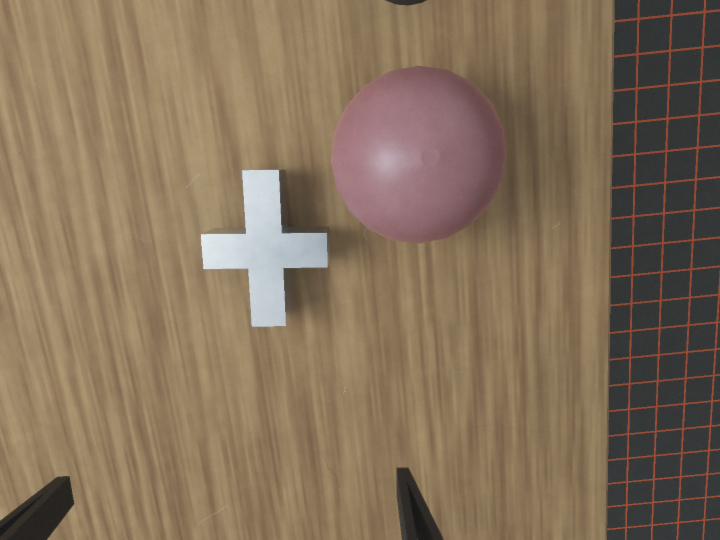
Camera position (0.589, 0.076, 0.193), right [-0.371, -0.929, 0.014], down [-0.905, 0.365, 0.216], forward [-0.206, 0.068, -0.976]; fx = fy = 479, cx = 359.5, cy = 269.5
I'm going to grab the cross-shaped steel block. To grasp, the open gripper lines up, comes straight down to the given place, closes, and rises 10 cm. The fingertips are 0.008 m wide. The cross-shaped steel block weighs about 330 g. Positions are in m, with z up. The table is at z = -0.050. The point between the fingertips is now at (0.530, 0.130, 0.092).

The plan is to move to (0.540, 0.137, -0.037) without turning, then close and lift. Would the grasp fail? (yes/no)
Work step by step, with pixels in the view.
Open fingertips: (197, 304) and (352, 301)
Their height above the table: 0.013 m
Way in: clear.
The fingers overlap it by 0.010 m from their tips.
Width at the pads: 0.015 m
Once gripped, the pads press on it head-on.
Weight: about 330 g
Center of mass: (268, 246), 0.028 m horizontally from the middle of where it's gripped
The pads can hold that.
Answer: no
